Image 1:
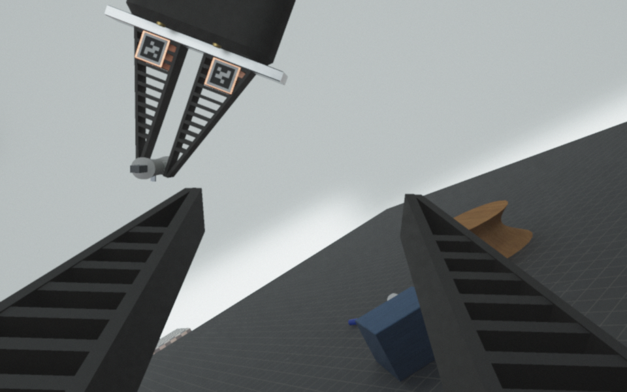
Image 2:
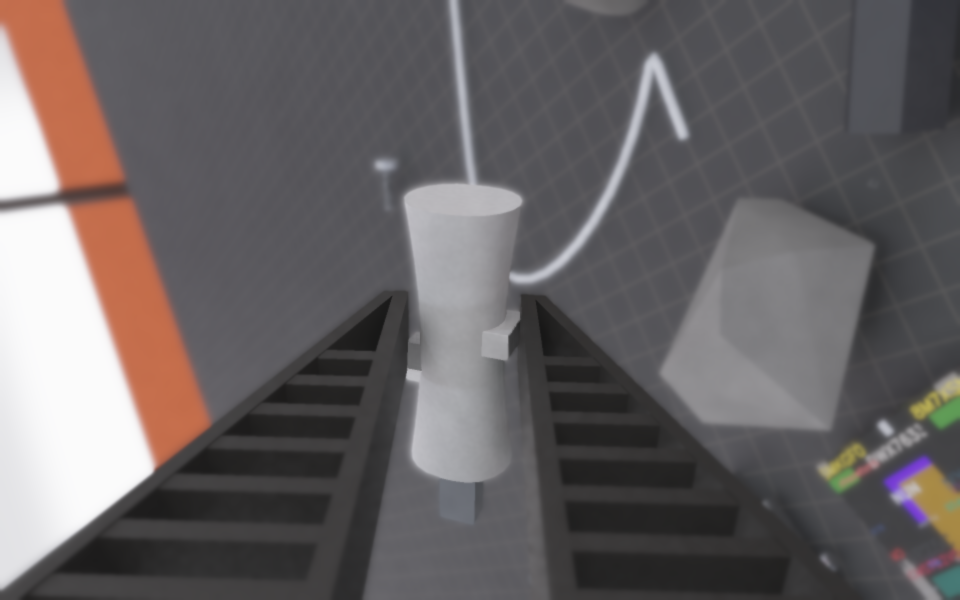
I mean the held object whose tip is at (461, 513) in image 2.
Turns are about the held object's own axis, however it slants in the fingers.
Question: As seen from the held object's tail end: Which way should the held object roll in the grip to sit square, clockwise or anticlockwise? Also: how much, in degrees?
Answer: Anticlockwise, 19°
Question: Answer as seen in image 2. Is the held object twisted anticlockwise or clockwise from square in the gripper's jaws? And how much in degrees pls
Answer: Clockwise, 19°
